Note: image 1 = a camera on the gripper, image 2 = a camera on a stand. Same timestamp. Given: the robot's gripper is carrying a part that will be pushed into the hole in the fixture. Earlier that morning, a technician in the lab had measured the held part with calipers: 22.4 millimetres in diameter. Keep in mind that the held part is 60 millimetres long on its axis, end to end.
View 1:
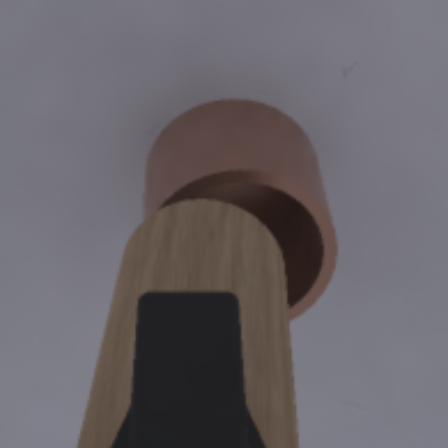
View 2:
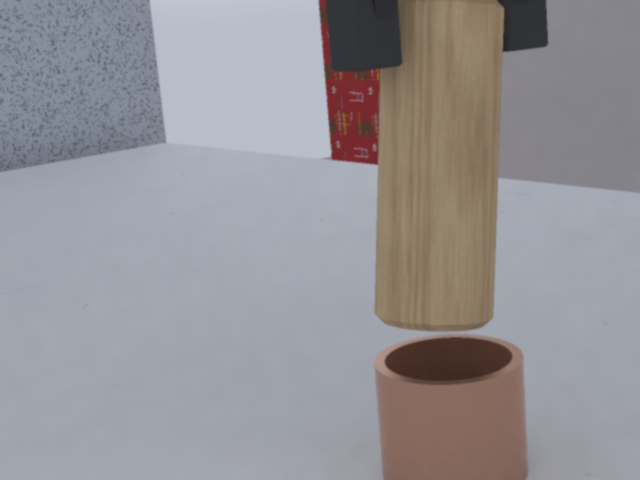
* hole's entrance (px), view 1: (239, 255)
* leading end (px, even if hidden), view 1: (202, 271)
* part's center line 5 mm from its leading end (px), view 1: (201, 287)
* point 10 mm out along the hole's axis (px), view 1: (244, 295)
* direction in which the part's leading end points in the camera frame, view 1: [0.04, -0.31, 0.95]
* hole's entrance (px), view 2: (448, 357)
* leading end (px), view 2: (433, 322)
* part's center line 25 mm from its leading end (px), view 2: (437, 190)
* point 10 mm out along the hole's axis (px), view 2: (444, 306)
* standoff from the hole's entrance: 5.5 mm
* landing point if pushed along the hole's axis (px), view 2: (435, 349)
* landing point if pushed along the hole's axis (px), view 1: (201, 249)
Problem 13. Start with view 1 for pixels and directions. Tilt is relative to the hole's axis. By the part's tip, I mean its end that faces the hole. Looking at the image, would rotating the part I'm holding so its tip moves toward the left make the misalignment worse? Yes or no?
No
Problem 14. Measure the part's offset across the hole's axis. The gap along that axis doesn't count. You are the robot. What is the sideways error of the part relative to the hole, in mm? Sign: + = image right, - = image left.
-5.3 mm
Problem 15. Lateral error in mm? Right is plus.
-5.3 mm
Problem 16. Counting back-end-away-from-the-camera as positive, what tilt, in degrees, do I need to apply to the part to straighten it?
9 degrees
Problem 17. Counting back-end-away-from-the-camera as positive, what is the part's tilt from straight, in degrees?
-9 degrees
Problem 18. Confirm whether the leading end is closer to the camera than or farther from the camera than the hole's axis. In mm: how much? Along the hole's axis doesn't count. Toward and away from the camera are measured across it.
1.4 mm closer
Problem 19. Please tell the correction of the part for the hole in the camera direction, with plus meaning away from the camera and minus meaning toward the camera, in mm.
+1.4 mm
